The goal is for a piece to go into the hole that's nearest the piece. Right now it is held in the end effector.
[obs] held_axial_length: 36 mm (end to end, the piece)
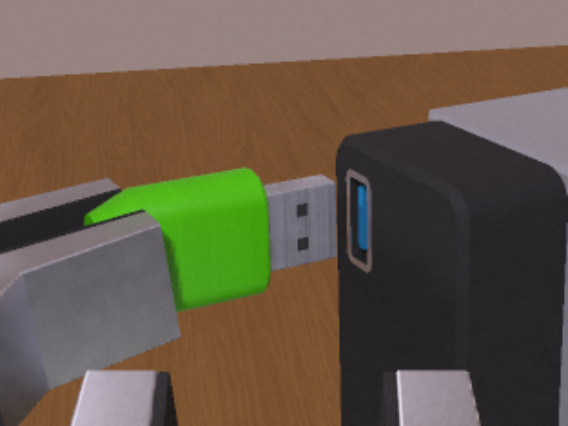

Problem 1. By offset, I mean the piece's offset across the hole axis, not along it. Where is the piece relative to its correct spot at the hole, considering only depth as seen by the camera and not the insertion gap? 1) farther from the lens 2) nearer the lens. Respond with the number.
1

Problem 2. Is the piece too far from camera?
Yes

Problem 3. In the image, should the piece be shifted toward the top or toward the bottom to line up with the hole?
Toward the bottom

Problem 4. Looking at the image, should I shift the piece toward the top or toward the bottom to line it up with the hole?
Shift it toward the bottom of the image.
